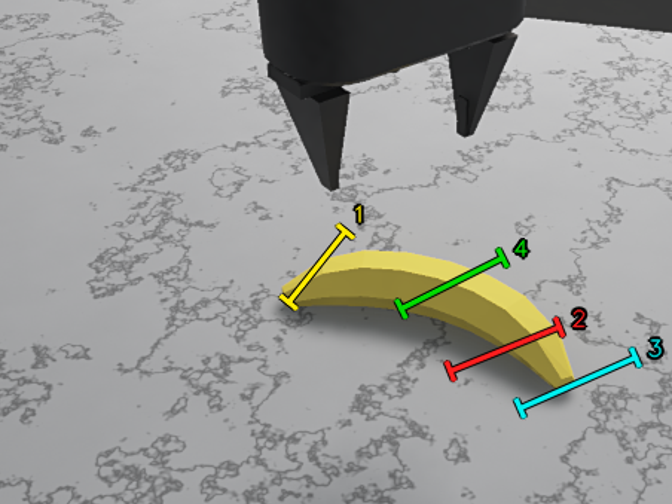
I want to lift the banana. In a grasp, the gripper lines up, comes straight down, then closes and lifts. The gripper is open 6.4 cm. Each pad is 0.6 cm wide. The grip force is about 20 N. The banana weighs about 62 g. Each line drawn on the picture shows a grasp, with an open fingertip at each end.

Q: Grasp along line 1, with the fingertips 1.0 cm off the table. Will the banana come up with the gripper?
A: No
